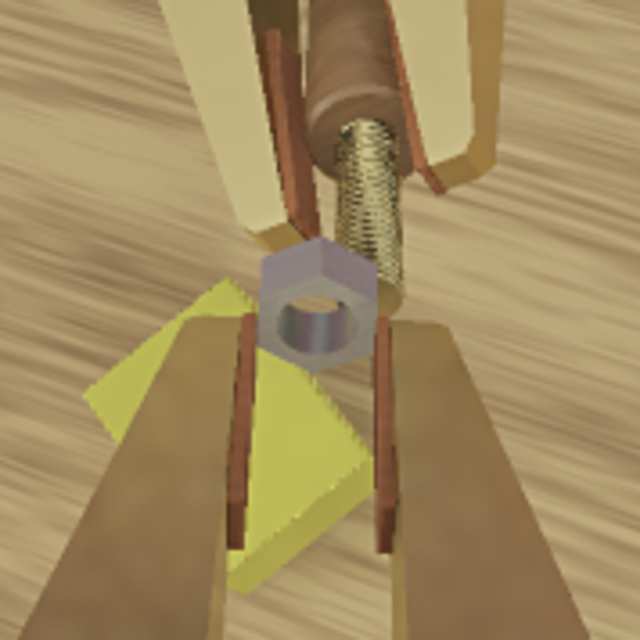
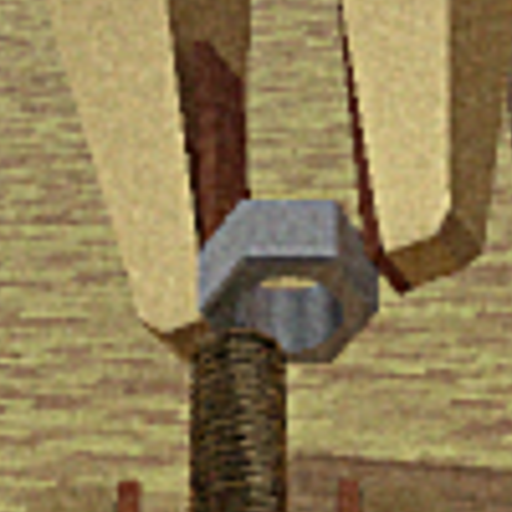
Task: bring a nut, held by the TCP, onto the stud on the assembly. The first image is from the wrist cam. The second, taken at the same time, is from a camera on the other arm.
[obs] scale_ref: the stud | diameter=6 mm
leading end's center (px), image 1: x=317, y=284
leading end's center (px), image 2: x=288, y=314
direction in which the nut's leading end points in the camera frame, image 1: [0.04, -0.66, 0.75]
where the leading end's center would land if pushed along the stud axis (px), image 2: x=288, y=316
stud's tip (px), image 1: x=369, y=299
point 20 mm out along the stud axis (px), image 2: x=238, y=130
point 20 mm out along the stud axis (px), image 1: x=370, y=476
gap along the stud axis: 0 mm

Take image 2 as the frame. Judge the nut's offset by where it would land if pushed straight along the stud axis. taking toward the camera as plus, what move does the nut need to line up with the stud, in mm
-4 mm

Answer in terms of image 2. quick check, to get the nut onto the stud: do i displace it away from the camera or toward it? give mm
away from the camera, 4 mm
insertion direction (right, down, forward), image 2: [0.00, 0.77, -0.64]

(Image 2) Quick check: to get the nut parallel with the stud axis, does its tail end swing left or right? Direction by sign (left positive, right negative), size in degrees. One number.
0
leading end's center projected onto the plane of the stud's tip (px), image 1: x=317, y=282
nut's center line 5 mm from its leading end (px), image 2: x=287, y=254
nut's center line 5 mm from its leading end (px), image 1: x=316, y=324
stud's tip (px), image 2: x=238, y=355
